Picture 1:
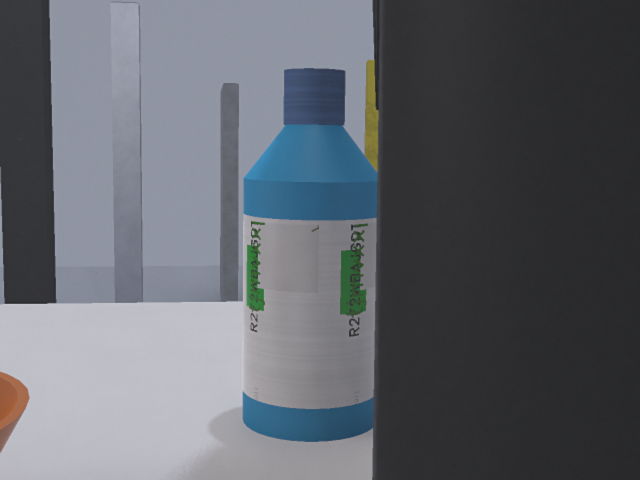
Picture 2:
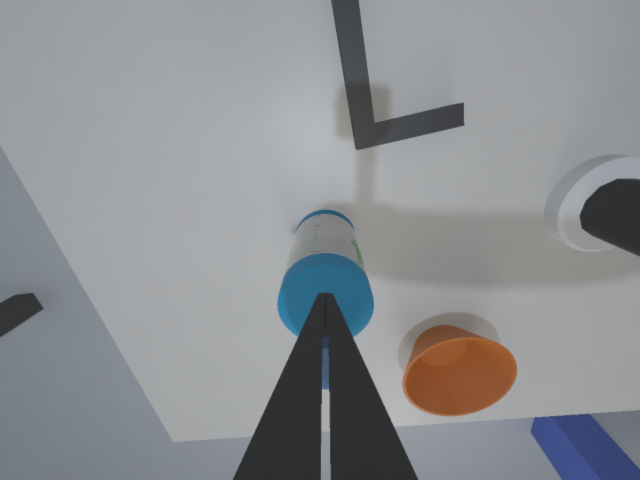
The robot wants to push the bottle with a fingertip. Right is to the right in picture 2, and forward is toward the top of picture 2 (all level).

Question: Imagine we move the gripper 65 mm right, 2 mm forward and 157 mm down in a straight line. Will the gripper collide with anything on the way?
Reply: Yes.
